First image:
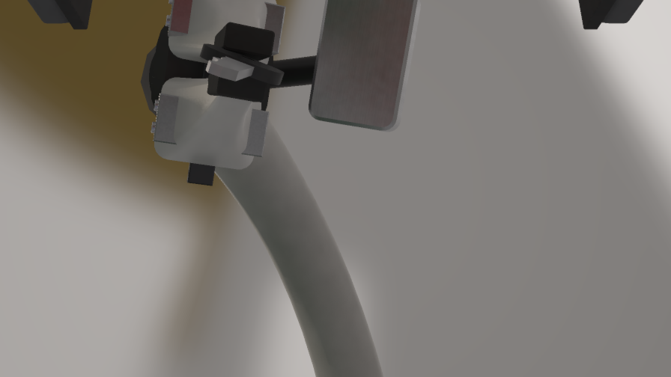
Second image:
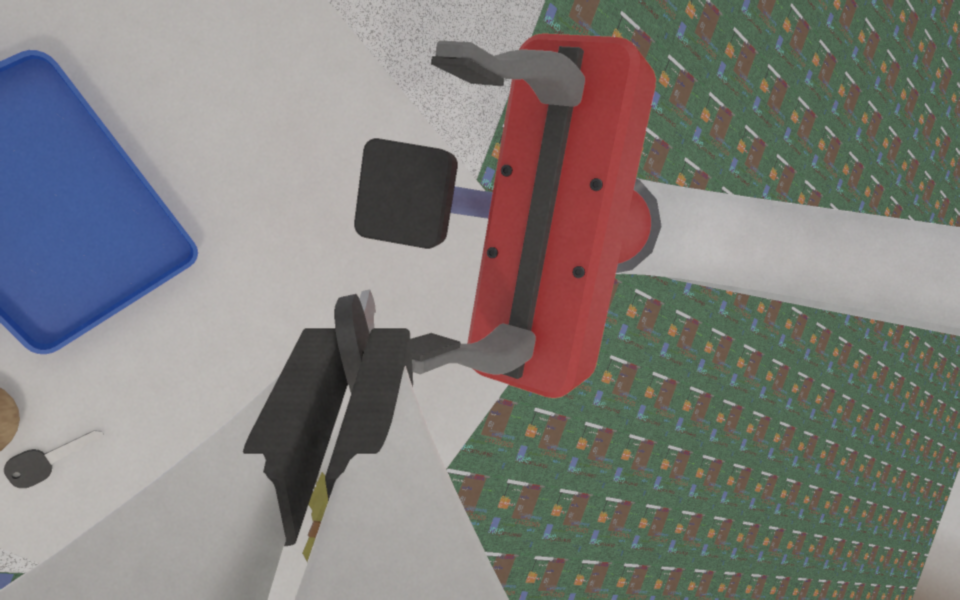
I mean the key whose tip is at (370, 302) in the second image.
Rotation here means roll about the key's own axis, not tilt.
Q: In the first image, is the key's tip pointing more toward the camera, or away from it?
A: Toward
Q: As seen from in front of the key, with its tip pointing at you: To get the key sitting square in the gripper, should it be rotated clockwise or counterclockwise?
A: Counterclockwise
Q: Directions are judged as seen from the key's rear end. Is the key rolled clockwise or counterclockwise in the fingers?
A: Counterclockwise
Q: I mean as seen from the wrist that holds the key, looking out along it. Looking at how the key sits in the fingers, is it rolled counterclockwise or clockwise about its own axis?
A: Counterclockwise
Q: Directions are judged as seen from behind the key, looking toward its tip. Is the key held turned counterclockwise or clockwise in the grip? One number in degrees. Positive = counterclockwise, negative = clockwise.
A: 11.1
